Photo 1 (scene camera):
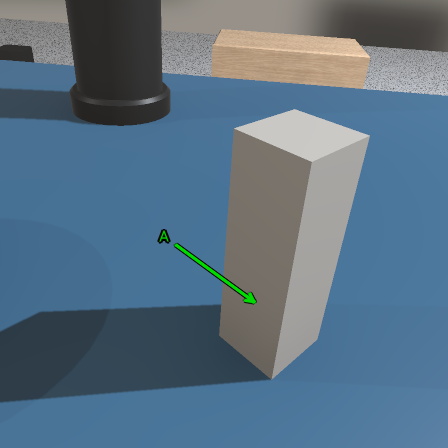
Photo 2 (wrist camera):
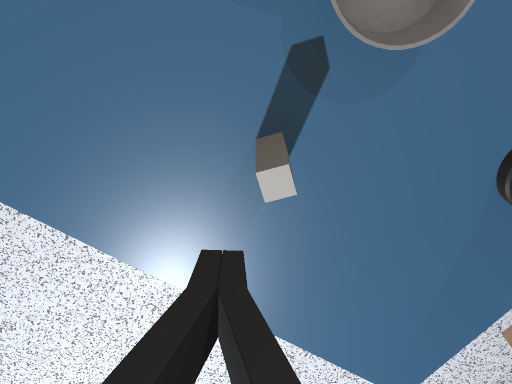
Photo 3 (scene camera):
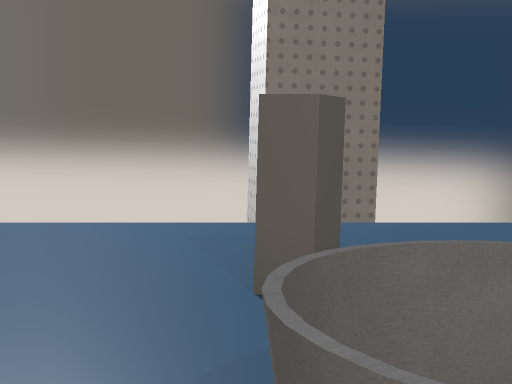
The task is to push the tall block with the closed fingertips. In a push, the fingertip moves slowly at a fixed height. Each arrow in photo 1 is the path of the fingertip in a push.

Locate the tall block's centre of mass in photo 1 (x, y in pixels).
(282, 251)
